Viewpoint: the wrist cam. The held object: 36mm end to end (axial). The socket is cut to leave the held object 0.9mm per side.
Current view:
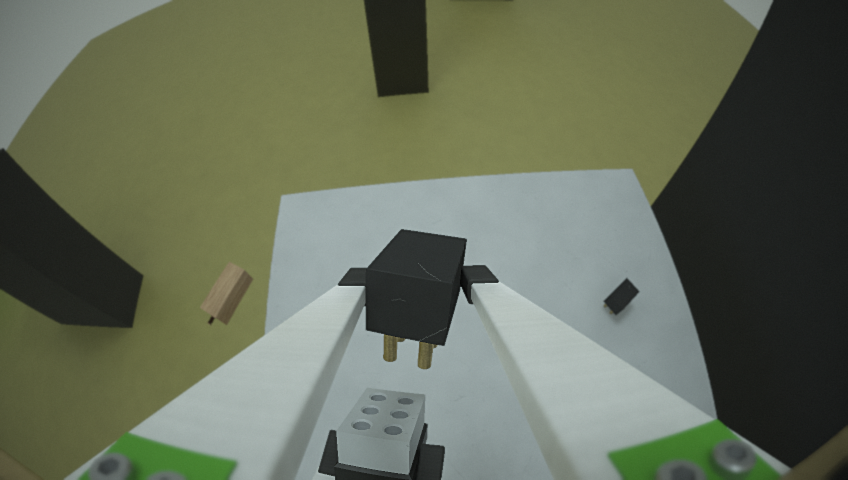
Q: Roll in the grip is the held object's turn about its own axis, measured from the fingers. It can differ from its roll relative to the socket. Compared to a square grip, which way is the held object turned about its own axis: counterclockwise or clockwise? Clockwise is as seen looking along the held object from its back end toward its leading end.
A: clockwise

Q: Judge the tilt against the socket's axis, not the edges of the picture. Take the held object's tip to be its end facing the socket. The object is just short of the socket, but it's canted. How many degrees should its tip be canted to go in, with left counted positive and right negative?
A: -2°

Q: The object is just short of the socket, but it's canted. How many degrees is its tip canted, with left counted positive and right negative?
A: +2°
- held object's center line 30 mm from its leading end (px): (421, 268)
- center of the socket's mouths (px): (385, 411)

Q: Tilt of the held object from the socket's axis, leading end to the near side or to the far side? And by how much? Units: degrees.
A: far side, 18°

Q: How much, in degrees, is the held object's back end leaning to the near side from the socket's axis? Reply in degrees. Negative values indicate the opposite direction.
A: 18

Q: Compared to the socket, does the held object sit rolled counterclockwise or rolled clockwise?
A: clockwise

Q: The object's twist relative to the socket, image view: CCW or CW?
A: CW

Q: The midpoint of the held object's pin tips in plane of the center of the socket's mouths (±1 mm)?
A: no
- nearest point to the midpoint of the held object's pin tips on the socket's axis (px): (385, 339)
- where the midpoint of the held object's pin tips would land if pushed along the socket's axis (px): (412, 414)
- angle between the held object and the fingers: 77°
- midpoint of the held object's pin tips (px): (415, 341)

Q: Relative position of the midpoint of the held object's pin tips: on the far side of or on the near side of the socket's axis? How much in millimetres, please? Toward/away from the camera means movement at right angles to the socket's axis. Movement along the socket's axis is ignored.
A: near side, 2 mm

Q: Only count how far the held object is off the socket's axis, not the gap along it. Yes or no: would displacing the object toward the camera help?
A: No

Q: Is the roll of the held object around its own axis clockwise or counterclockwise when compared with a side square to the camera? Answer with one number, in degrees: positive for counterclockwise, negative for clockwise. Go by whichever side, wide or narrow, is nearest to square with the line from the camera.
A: -11
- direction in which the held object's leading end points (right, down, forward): [-0.08, 0.93, 0.35]
